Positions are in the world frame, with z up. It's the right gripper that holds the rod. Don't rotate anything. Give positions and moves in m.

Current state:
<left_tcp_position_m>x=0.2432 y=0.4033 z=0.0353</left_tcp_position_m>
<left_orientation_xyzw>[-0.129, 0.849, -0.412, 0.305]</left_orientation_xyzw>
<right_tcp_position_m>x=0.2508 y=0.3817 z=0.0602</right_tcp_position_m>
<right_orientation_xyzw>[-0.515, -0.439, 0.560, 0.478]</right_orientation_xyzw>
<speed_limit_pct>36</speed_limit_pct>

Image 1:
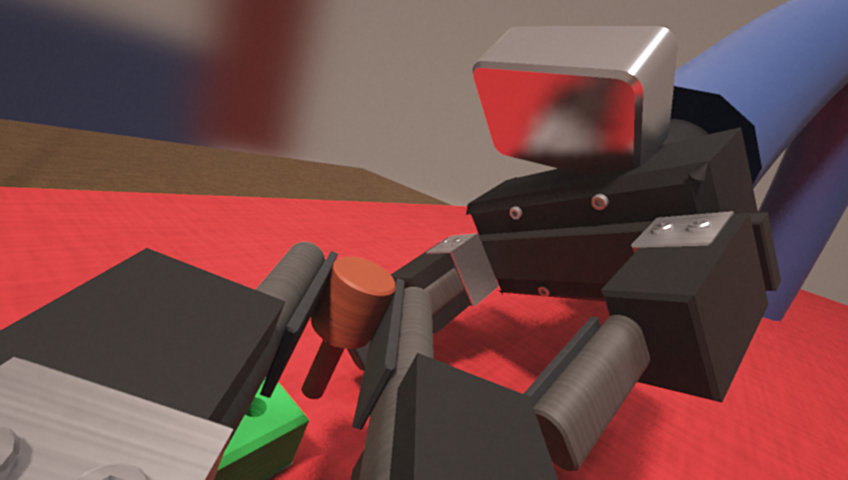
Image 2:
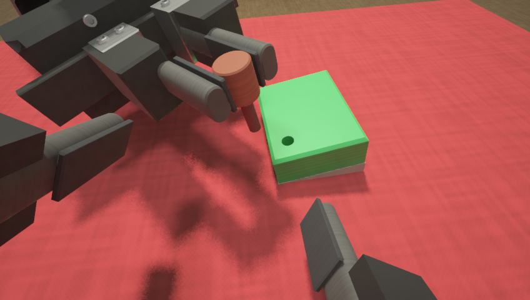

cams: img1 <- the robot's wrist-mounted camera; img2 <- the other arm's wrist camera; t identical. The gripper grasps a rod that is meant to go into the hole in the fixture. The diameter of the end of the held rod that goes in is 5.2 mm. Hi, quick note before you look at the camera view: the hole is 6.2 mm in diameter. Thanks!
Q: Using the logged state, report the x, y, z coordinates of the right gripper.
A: x=0.2508 y=0.3817 z=0.0602

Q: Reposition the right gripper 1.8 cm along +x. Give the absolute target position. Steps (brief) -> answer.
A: Now at x=0.2508 y=0.3817 z=0.0602
Move by x=0.0180 y=0.0000 z=0.0000
x: 0.2508 + 0.0180 = 0.2688
y: 0.3817 + 0.0000 = 0.3817
z: 0.0602 + 0.0000 = 0.0602
=> x=0.2688 y=0.3817 z=0.0602
